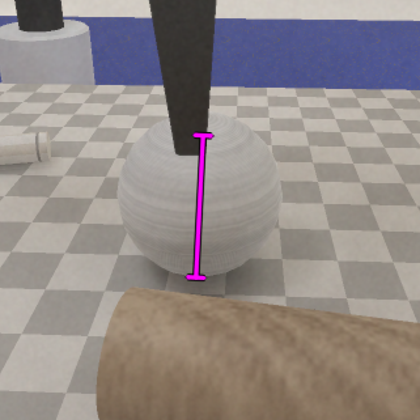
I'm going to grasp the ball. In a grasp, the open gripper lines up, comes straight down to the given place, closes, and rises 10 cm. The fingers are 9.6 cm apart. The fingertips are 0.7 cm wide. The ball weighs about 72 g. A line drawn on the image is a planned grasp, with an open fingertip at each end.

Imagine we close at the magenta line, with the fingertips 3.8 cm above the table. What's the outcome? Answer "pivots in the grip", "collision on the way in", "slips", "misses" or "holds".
holds
